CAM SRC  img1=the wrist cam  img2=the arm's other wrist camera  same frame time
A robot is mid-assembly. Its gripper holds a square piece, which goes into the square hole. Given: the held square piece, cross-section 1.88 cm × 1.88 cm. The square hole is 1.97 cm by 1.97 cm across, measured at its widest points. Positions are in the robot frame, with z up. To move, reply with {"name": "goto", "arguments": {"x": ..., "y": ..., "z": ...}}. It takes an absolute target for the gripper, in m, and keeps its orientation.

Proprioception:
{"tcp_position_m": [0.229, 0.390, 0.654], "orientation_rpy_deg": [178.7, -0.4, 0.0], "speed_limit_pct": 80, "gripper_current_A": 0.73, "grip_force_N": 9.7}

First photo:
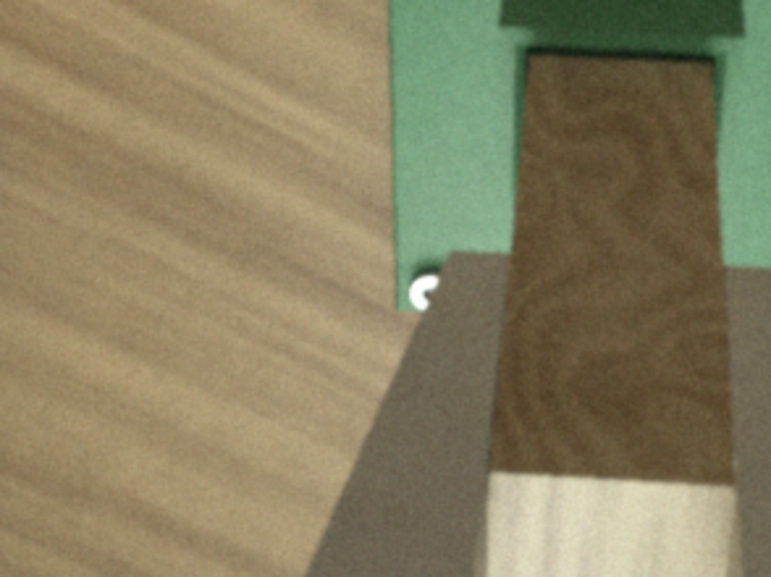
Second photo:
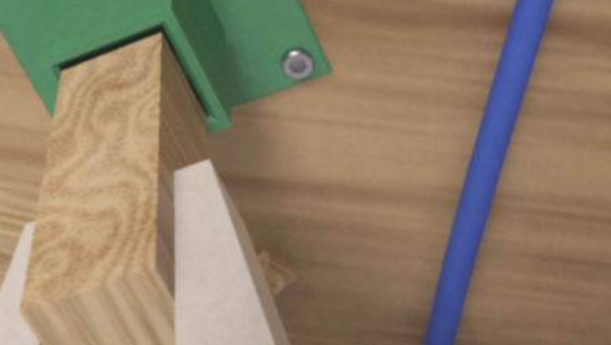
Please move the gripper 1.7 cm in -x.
{"name": "goto", "arguments": {"x": 0.212, "y": 0.390, "z": 0.654}}
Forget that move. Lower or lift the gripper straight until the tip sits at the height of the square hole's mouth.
{"name": "goto", "arguments": {"x": 0.229, "y": 0.390, "z": 0.654}}
